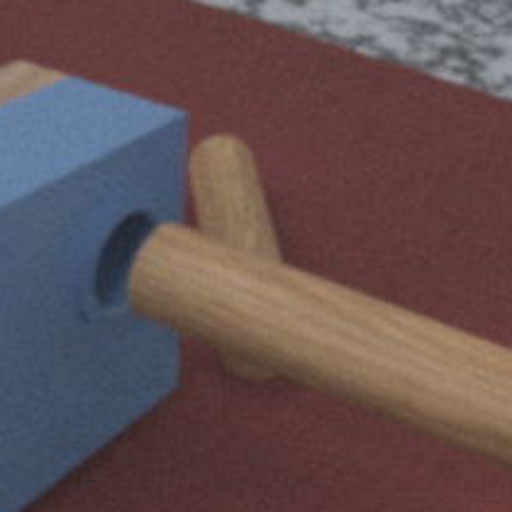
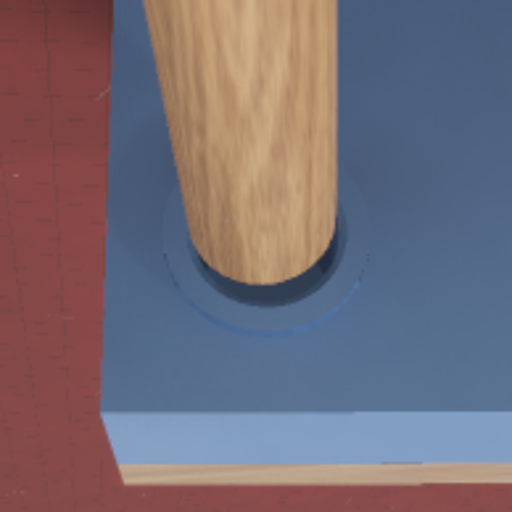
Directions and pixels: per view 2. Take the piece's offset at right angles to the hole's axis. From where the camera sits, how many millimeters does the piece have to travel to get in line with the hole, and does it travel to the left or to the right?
1 mm, to the right
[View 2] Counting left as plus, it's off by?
1 mm
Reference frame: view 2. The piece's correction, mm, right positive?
1 mm
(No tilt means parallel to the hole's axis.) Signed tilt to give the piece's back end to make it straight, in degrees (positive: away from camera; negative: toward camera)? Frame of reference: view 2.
-3°
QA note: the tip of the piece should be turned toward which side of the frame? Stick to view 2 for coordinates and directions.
Left
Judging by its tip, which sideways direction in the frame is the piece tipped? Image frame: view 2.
Right
